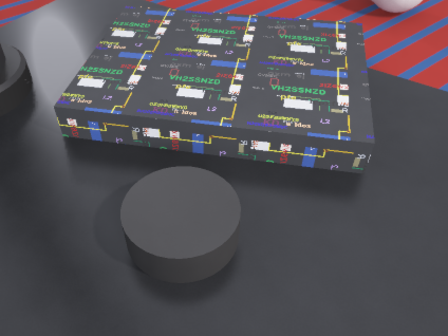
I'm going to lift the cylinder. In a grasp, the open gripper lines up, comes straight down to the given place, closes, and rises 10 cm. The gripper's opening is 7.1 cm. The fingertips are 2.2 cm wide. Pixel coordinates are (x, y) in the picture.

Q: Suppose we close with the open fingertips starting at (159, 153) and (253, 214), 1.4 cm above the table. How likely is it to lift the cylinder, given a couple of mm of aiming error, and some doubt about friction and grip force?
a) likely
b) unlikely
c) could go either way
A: c
